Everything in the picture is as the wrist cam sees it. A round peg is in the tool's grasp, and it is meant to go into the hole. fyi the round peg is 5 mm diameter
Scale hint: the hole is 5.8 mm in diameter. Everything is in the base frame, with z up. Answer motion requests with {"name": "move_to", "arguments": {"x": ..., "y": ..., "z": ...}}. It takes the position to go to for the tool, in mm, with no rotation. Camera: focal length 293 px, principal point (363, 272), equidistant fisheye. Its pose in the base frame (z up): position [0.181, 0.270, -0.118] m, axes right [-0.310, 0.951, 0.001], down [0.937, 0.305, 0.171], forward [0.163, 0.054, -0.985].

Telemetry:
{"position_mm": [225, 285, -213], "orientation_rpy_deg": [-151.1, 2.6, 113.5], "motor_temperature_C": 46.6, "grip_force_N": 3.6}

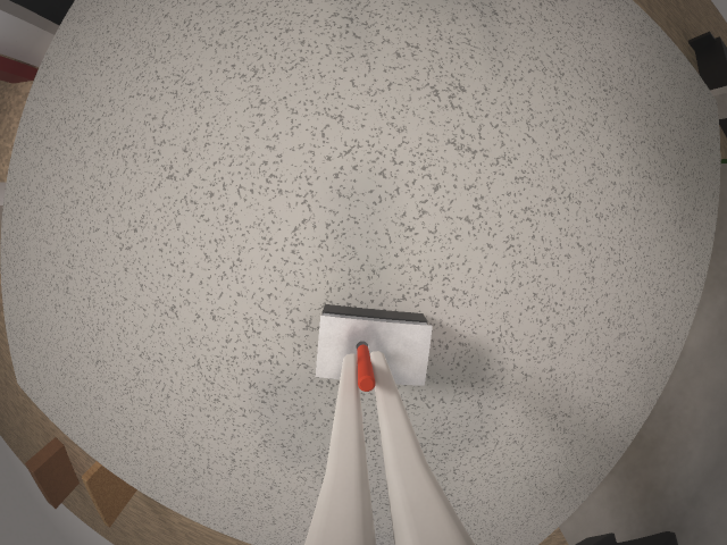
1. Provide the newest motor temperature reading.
46.6 C

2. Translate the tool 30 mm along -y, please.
{"name": "move_to", "arguments": {"x": 225, "y": 255, "z": -213}}

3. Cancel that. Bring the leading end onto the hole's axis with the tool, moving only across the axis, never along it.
{"name": "move_to", "arguments": {"x": 225, "y": 285, "z": -213}}
